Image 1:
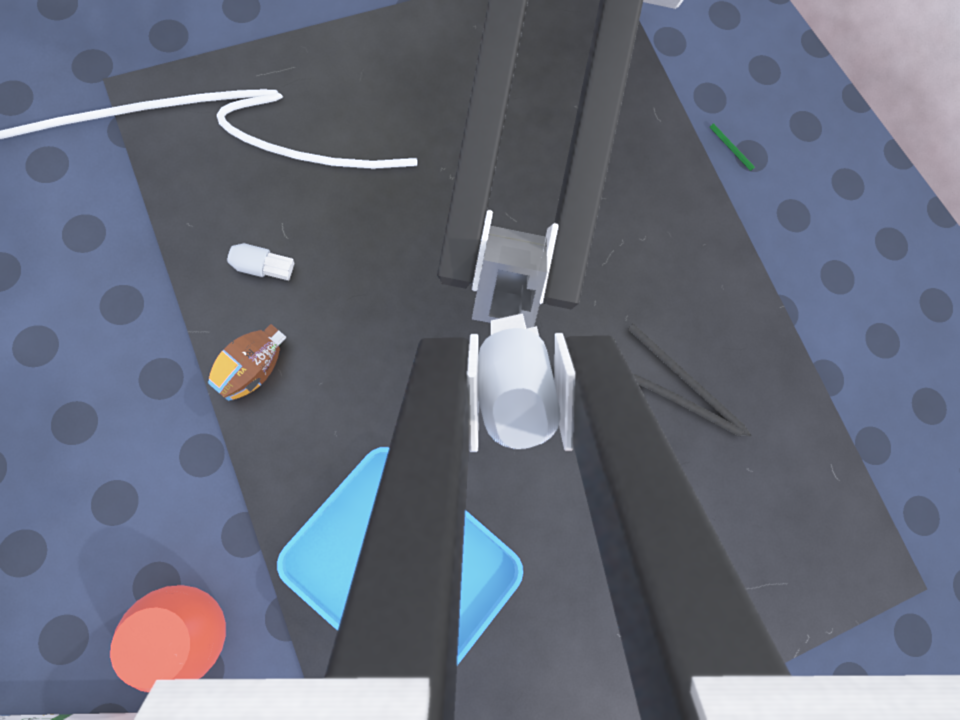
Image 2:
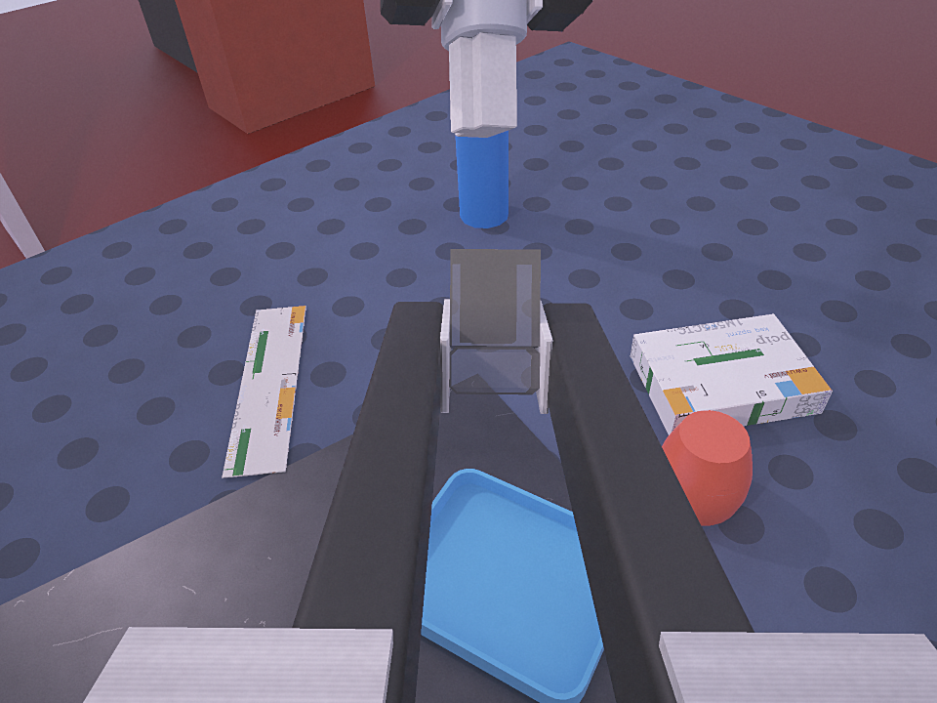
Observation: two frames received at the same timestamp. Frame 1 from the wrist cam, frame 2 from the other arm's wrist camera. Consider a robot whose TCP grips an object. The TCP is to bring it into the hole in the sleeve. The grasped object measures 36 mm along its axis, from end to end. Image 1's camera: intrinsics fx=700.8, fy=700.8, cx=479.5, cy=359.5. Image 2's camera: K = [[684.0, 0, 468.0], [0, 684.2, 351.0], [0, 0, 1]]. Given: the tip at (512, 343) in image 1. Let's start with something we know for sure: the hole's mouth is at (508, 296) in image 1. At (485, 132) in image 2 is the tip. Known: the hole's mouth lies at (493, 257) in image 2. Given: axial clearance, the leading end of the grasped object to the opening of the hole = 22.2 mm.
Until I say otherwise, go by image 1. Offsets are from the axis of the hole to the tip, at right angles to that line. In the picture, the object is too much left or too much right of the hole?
Too much right
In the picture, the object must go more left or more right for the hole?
More left
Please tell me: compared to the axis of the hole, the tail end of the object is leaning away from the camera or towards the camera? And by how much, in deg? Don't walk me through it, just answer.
10.4° towards
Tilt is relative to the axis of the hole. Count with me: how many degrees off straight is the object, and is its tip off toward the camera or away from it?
10.4 degrees, away from the camera.
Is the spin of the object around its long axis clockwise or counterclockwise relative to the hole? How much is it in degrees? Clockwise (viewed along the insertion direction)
23.9° counterclockwise
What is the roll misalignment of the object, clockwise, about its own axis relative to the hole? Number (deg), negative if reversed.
-23.9
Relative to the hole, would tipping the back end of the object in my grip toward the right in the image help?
No
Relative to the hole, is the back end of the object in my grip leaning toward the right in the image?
Yes
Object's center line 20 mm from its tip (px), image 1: (516, 379)
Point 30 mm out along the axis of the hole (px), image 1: (502, 362)
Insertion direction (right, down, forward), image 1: [0.08, -0.51, 0.86]
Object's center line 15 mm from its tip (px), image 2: (483, 42)
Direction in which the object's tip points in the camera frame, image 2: [0.02, 0.99, 0.15]
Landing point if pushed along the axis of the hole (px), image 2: (484, 256)
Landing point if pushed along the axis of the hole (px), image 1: (516, 296)
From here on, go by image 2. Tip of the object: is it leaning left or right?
Right.
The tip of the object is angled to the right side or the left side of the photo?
It is angled to the right side.
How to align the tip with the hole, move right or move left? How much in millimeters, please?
2 mm right
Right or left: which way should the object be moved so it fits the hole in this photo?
right
